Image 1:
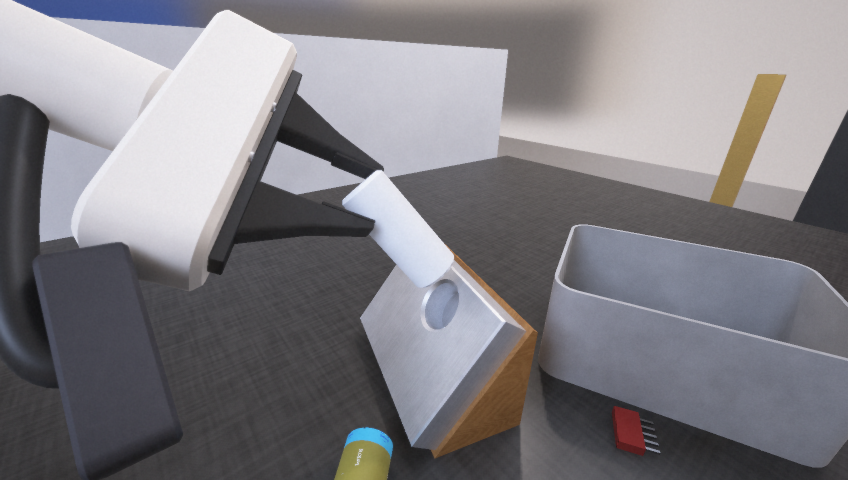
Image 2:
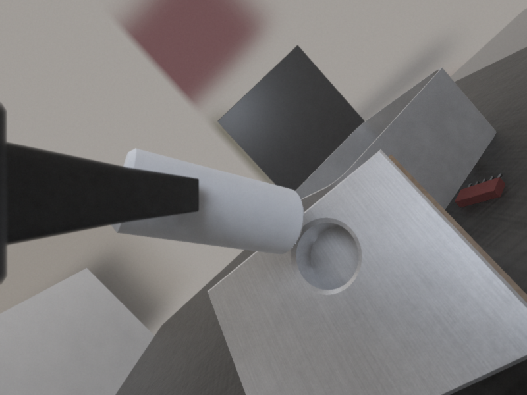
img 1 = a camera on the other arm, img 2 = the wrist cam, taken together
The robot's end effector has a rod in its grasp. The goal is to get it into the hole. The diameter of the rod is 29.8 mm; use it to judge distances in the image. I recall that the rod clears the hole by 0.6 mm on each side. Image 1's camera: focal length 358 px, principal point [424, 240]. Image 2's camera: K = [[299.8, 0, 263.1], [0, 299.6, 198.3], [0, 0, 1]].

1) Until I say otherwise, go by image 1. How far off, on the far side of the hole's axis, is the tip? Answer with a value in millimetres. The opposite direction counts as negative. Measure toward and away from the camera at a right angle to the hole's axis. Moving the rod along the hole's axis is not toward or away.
-3.5
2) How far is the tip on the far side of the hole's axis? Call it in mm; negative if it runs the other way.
-3.5
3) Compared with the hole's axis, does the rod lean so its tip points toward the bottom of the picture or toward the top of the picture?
down
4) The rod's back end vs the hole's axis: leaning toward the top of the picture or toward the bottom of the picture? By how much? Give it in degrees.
21° up
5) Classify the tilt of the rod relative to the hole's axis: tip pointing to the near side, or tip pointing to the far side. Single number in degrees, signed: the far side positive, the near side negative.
-15
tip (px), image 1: [436, 272]
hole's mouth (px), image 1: [438, 304]
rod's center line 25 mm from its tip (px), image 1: [410, 242]
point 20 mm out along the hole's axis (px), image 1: [415, 294]
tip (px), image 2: [286, 221]
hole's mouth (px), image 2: [323, 255]
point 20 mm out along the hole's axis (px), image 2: [304, 251]
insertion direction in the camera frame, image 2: [0.56, 0.22, 0.80]
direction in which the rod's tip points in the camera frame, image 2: [0.86, 0.20, 0.47]
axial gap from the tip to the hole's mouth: 15.1 mm
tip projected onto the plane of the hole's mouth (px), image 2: [301, 226]
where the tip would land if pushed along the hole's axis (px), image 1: [453, 281]
